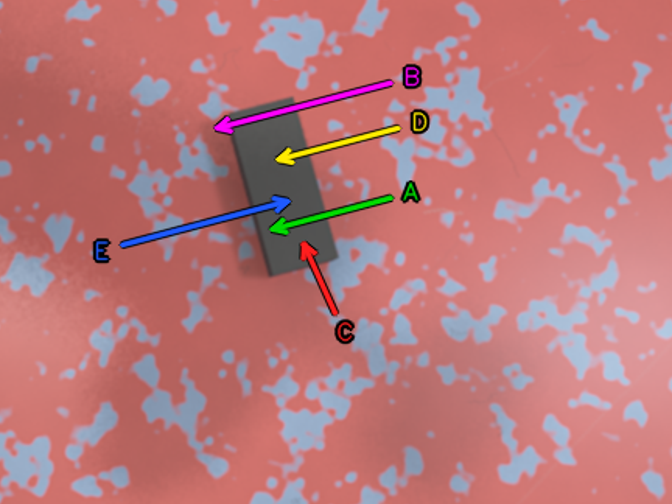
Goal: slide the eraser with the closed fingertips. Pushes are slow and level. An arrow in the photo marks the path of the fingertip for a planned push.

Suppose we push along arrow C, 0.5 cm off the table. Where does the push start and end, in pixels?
From (335, 313) to (304, 244)

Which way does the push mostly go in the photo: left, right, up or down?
up

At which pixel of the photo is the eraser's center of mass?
(280, 188)

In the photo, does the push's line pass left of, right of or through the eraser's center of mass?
Through it

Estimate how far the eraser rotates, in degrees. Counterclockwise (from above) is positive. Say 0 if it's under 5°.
0
